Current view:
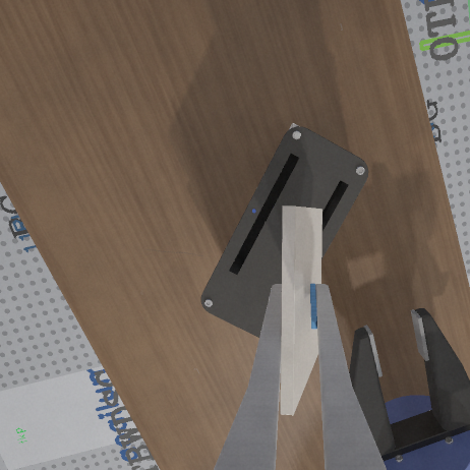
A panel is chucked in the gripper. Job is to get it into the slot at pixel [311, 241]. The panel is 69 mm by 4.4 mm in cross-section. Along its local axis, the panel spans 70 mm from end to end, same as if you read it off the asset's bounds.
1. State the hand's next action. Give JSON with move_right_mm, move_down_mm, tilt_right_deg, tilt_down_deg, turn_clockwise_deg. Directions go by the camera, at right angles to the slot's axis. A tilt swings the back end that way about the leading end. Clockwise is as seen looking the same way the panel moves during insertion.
{"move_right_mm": -2.1, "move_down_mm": -15.3, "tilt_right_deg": 10, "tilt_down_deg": 8, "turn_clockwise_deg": 28}

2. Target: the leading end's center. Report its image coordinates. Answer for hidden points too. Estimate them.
x=316, y=279

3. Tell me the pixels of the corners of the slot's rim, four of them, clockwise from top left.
x=340, y=180, x=348, y=184, x=284, y=299, x=276, y=294

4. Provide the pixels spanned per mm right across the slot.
1.9

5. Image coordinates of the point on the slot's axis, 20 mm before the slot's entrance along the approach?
x=312, y=250

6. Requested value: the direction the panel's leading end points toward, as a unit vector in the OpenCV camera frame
[0.17, -0.05, 0.98]

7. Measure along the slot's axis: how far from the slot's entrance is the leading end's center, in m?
Can't tell exactly when looking along the axis: probably 0.0030 to 0.0260 m. A look from the side would help.

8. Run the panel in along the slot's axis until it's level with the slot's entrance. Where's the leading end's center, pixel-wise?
x=315, y=269
